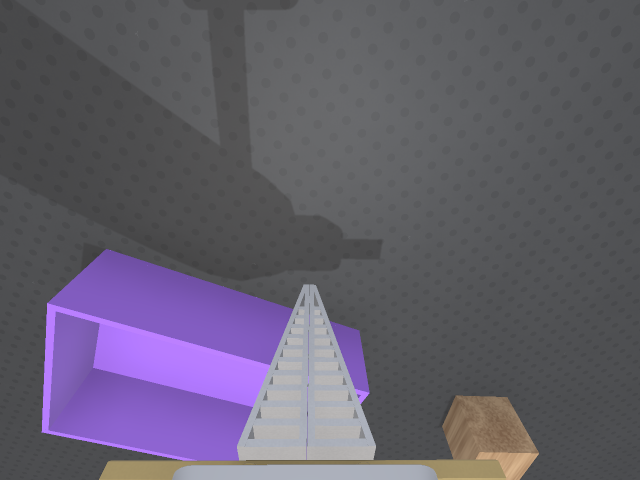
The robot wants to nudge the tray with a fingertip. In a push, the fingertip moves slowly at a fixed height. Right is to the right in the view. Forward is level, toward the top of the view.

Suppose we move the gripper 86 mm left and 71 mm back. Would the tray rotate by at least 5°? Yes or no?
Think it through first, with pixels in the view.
The push goes from (309, 293) to (184, 377).
In the view, it goes mostly left.
The center of mass is at (214, 368). Projected to the push's height, it's at (208, 385).
The push's line passes above the center of mass.
Pushing left, above the center of mass, turns it counterclockwise.
Answer: Yes
